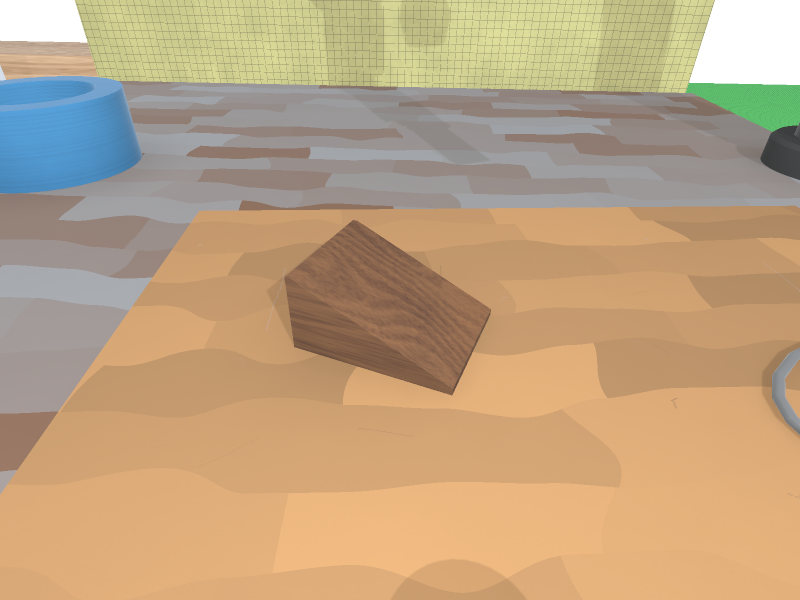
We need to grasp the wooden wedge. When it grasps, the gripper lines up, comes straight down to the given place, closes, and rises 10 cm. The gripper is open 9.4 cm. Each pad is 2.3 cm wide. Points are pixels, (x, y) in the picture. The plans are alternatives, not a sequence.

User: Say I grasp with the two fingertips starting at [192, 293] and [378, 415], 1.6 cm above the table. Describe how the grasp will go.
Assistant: The fingers miss it, and close on air.

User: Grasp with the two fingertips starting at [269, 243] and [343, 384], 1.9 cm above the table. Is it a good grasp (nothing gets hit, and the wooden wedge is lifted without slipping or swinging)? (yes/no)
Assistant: no
